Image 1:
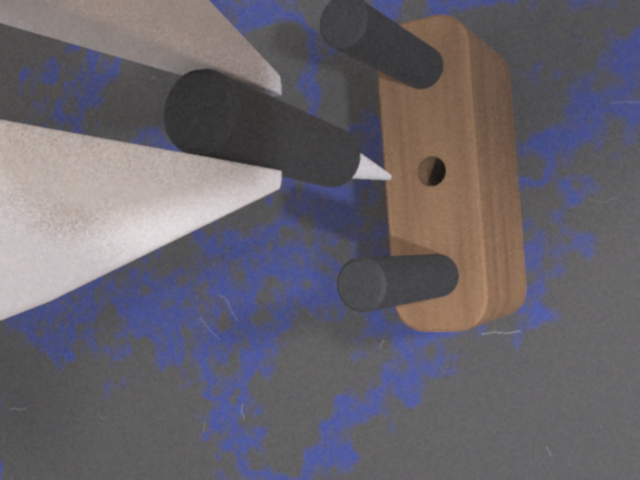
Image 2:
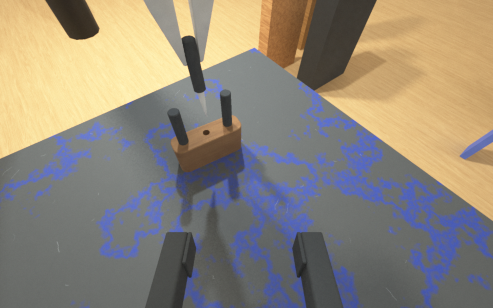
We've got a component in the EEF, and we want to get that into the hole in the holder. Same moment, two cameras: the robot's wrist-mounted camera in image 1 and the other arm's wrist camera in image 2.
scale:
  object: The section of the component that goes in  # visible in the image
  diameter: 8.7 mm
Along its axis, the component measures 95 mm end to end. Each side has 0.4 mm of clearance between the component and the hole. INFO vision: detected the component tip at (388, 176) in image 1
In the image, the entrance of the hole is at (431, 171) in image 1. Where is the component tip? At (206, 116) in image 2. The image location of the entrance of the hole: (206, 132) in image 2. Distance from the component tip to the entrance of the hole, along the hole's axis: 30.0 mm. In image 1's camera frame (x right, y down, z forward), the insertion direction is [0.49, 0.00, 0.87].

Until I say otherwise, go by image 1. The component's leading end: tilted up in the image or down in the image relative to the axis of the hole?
Down

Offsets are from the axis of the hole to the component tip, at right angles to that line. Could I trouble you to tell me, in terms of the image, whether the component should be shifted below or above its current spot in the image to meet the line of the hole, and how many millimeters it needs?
Above, 4.2 mm

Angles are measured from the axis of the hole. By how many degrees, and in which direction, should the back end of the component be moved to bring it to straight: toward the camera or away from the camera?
6°, away from the camera

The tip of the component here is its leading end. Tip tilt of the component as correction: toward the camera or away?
As correction, the tip should be tilted 6° toward the camera.

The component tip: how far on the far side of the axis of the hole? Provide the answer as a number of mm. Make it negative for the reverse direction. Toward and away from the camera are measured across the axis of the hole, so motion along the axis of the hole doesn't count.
0.2
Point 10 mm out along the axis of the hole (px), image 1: (419, 168)
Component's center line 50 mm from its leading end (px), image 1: (315, 151)
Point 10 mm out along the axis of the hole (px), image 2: (205, 127)
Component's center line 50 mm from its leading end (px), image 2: (198, 81)
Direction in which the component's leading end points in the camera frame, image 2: [0.05, 0.61, 0.79]
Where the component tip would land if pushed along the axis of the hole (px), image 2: (209, 132)
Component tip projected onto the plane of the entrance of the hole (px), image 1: (427, 184)
